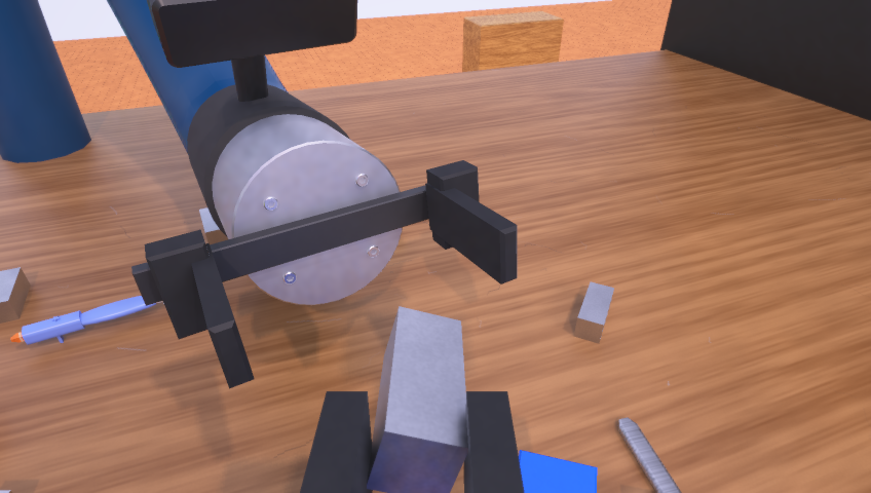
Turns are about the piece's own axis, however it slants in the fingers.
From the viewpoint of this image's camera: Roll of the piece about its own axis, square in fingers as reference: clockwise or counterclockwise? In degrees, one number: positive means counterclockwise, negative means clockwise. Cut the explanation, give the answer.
-16

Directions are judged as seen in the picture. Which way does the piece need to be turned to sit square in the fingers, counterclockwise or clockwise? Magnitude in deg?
16° counterclockwise

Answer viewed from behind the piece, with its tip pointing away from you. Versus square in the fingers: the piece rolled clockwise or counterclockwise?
clockwise
